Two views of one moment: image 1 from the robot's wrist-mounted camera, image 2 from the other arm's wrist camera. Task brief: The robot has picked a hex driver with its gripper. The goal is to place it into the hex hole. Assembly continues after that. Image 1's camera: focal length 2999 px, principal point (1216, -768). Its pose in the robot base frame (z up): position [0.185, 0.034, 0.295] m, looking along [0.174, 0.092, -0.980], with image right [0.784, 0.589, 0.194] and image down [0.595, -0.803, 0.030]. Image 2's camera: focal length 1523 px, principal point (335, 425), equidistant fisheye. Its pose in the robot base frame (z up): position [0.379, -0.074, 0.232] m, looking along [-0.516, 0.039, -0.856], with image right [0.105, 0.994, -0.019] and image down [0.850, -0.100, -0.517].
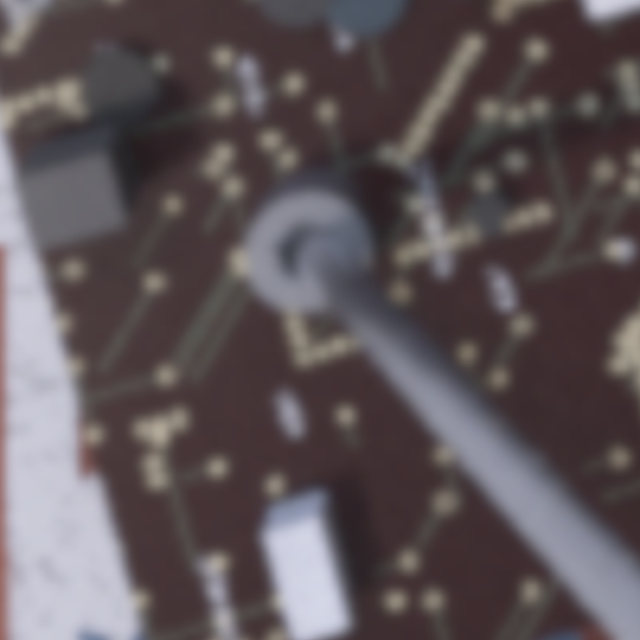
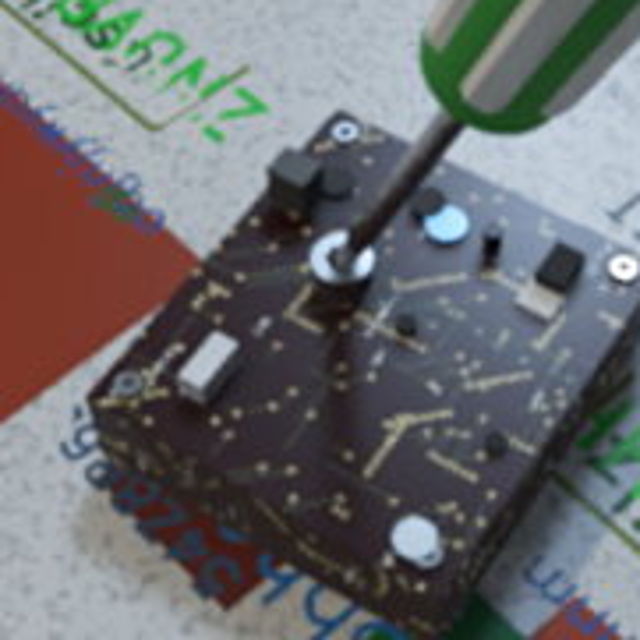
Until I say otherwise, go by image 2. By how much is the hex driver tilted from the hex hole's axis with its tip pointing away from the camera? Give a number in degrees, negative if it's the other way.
20.7

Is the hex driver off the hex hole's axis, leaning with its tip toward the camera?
no

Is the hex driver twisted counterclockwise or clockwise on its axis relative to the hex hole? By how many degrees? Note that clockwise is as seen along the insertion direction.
Unclear from this view: somewhere between 21.0° clockwise and 9.0° counterclockwise. I'd look again from closer, or from another side.

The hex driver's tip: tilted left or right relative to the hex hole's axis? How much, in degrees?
left, 12.9°

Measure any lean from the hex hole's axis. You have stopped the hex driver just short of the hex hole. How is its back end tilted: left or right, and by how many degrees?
Right, 12.9°
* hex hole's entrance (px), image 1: (308, 252)
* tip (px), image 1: (319, 256)
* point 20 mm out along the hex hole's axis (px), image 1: (282, 342)
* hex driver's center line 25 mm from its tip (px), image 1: (422, 371)
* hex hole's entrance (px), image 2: (341, 258)
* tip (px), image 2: (345, 258)
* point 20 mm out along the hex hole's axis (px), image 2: (339, 182)
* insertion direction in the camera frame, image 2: [0.02, 0.52, 0.86]
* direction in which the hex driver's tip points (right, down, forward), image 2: [-0.21, 0.18, 0.96]
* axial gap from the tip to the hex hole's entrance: 0.9 mm
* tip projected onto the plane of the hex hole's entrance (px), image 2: (345, 261)
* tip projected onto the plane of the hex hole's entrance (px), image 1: (320, 252)

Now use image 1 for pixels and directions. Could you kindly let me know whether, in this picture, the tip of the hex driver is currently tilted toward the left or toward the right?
The tip is tilted toward the left.
